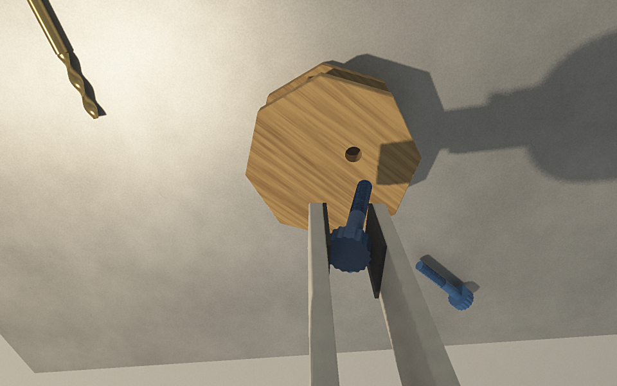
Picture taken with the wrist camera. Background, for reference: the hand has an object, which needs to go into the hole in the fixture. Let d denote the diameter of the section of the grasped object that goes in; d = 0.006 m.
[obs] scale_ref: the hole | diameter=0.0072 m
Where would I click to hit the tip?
[364, 185]
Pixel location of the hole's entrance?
[353, 154]
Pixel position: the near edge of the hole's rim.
[352, 146]
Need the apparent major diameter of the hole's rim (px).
17
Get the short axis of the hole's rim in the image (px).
15
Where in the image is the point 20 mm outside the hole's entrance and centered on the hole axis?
[356, 175]
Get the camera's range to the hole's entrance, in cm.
15.1 cm
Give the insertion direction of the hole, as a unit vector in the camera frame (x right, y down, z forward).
[0.06, -0.49, 0.87]
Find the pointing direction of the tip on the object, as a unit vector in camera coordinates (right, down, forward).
[0.26, -0.53, 0.81]
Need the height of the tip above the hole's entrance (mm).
15
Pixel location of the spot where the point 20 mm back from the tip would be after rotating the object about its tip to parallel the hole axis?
[369, 212]
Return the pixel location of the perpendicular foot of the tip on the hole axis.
[355, 169]
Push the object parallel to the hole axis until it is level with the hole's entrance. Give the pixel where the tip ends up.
[362, 170]
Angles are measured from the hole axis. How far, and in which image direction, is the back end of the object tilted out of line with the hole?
12° to the left
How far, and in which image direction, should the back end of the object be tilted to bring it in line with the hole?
12° to the right
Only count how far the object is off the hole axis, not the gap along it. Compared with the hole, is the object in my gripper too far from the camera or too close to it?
It's too far from the camera.
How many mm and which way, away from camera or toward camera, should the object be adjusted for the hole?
8 mm toward the camera.
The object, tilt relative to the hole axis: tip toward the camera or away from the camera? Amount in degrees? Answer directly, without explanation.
1° toward
